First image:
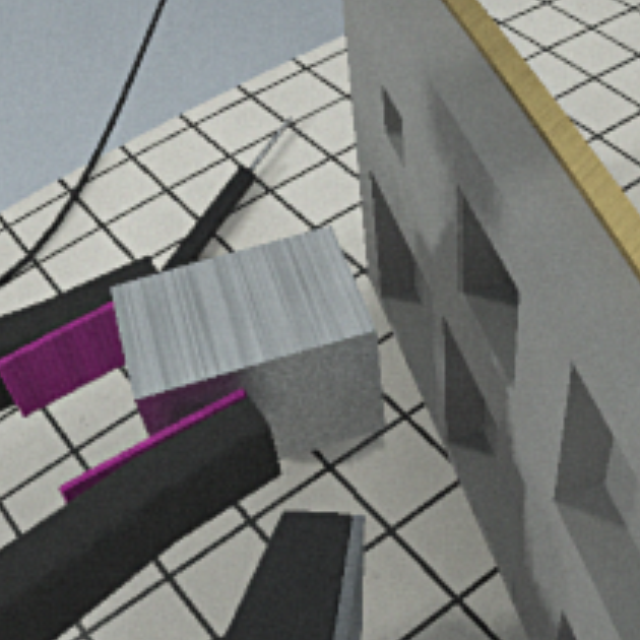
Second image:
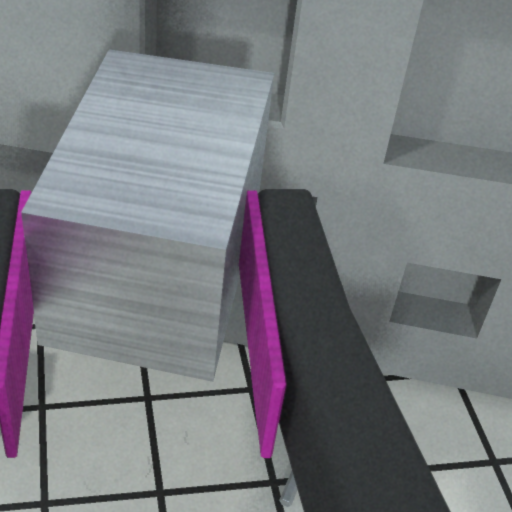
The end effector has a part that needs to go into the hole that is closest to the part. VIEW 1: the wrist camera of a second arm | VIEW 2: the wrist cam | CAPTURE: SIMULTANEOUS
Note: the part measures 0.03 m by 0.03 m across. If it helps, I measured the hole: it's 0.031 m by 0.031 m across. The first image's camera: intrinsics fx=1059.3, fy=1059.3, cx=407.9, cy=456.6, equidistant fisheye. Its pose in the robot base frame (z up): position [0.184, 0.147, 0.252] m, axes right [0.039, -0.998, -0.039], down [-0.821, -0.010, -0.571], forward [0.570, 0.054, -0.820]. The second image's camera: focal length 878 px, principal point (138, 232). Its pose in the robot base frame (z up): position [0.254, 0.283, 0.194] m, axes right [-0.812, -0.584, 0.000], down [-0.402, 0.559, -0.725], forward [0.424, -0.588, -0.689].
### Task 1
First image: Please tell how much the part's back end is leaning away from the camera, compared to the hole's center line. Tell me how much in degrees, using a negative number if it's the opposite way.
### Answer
0

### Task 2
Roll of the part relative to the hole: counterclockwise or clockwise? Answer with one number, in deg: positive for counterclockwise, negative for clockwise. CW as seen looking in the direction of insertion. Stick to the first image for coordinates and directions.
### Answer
0

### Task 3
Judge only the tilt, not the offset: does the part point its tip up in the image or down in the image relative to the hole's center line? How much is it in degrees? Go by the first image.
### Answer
0 degrees
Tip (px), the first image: (358, 327)
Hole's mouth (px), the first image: (485, 293)
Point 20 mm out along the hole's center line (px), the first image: (392, 318)
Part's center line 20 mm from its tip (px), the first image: (262, 354)
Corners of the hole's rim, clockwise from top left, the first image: (458, 189), (517, 292), (511, 395), (459, 293)
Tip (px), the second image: (186, 129)
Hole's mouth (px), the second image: (214, 53)
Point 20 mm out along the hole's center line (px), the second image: (194, 107)
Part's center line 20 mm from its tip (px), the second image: (161, 196)
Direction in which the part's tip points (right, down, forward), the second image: [0.26, -0.67, 0.70]
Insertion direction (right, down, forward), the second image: [0.26, -0.67, 0.70]
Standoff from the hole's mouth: 27.2 mm
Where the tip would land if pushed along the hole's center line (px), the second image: (214, 53)
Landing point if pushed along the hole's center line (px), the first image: (485, 293)

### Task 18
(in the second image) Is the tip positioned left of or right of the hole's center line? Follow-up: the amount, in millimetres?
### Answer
0.0 mm
